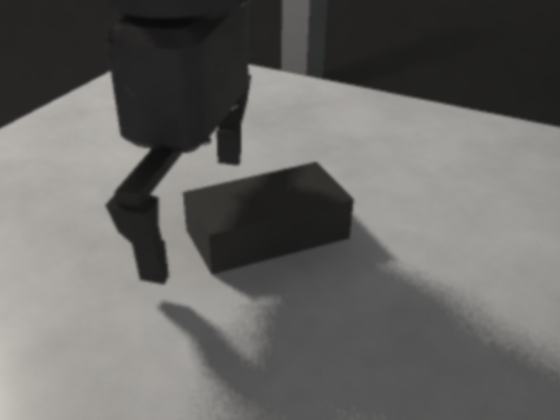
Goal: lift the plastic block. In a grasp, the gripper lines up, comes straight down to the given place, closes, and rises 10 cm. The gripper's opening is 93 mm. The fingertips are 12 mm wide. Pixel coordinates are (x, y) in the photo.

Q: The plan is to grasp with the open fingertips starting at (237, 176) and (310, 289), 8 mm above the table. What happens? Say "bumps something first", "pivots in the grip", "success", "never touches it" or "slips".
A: success
